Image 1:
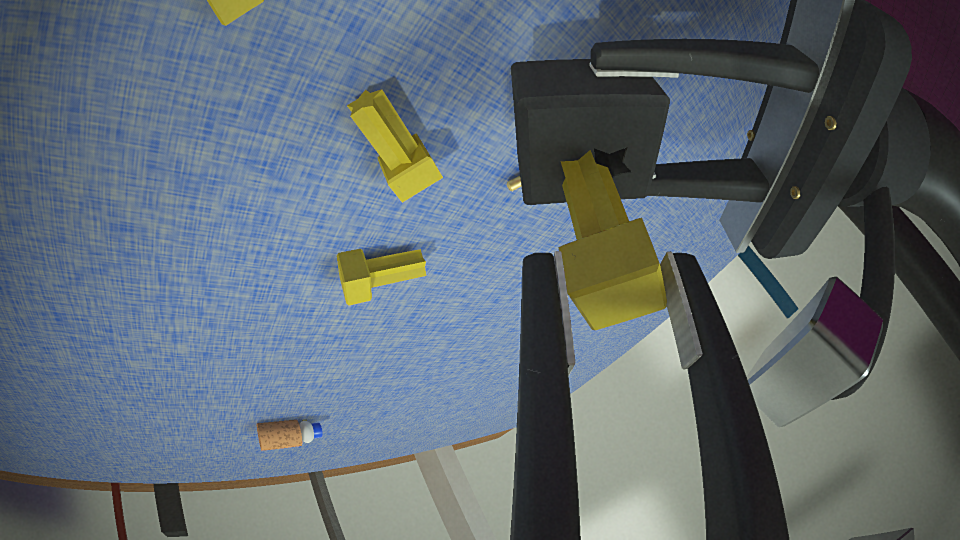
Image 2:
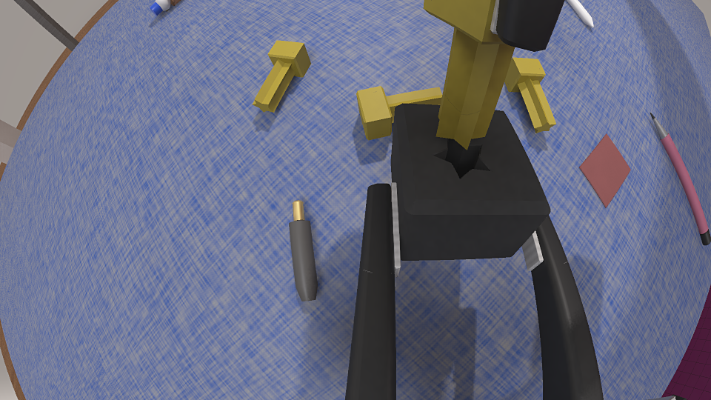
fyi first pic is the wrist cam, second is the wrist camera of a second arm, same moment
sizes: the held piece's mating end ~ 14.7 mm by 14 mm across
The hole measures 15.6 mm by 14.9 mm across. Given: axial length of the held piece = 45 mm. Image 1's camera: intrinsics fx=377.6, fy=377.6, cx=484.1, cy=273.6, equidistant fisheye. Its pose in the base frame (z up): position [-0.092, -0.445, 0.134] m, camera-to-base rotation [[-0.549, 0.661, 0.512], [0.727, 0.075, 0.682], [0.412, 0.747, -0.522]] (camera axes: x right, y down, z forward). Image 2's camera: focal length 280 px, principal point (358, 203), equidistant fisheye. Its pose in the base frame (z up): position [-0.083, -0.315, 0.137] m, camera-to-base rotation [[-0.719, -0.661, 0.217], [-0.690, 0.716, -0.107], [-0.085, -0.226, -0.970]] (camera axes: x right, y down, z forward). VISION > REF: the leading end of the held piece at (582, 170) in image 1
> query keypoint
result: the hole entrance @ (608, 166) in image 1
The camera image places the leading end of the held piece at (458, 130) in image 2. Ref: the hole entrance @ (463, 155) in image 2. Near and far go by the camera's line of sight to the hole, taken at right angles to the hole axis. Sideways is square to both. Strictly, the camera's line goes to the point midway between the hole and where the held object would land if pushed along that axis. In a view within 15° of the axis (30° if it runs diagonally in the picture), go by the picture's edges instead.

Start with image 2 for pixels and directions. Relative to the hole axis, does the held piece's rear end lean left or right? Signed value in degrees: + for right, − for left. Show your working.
Tip at (458, 130)
30 mm back along its center line: (484, 29)
If it were straight, that would be at (483, 28)
The difference has a component of 1.3 px right
At about 4.58 px/mm, that's 1.3 / 4.58 = 0.3 mm
Its rear end leans asin(0.3 / 30) = 1° that way, so its tip points left
So: 1

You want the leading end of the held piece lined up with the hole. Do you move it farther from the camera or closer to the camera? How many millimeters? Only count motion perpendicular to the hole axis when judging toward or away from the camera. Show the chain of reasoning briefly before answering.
Image 2: tip at (458, 130), hole at (463, 155)
Image 1: tip at (582, 170), hole at (608, 166)
Let g be the gap along the axis, d the offset away from image 2's camera, and s the offset to the right in image 2
s ≈ -3.2 mm
In image 2 it looks 6.2 mm out along the axis: 0.76 g + 0.65 d + 0.02 s = 6.2
In image 1 it looks -1.4 mm out along the axis: 0.67 g - 0.54 d - 0.51 s = -1.4
Solving: g = 1.7 mm, d = 7.7 mm
So: 7.7 mm closer

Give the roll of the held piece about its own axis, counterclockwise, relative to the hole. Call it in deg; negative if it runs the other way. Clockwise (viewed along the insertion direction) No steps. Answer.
23
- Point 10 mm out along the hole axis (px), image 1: (616, 188)
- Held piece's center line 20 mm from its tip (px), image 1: (599, 220)
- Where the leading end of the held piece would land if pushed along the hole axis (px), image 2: (457, 135)
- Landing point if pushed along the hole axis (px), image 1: (581, 167)

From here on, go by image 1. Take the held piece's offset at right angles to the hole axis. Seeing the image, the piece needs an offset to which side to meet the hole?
The right

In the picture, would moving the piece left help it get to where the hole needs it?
No
